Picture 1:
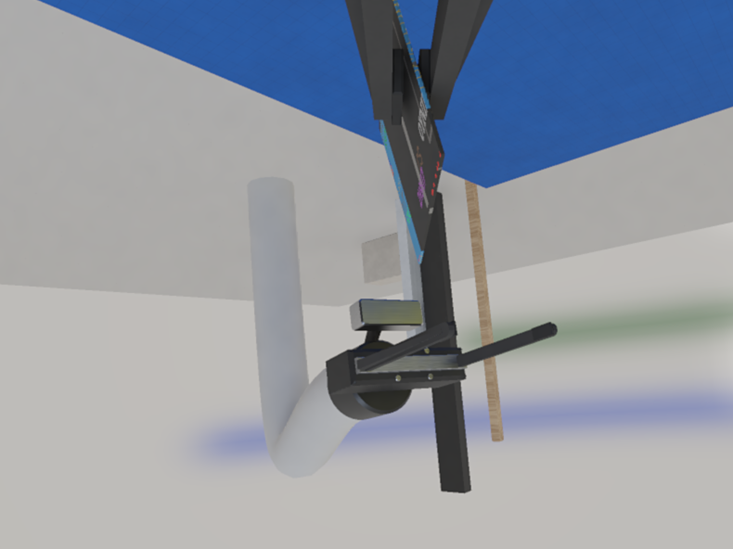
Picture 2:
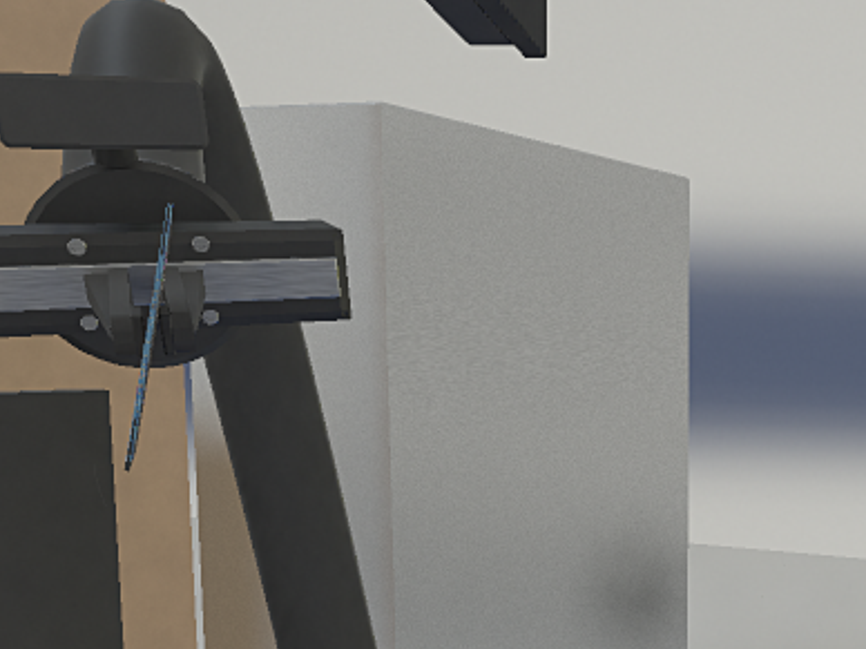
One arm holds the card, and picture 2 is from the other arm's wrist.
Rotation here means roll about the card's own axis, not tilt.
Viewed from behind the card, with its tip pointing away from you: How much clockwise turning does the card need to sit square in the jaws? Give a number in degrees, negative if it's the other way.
+15.3
